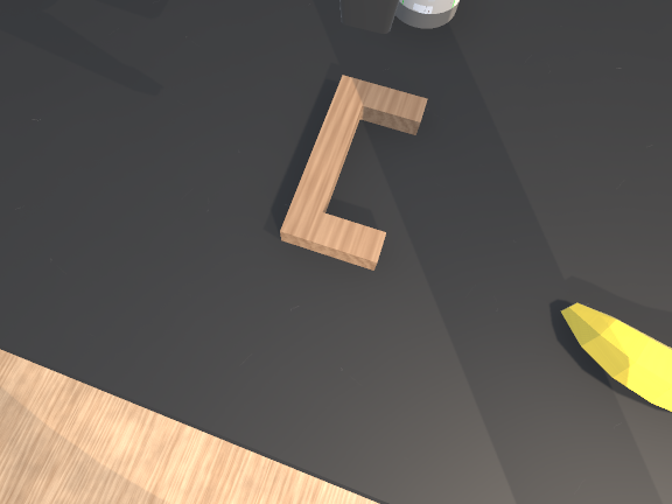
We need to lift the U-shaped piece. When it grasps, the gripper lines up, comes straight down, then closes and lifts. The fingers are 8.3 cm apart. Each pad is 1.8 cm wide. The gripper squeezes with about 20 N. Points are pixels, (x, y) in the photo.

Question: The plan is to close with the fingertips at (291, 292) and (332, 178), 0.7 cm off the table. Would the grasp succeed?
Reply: No.
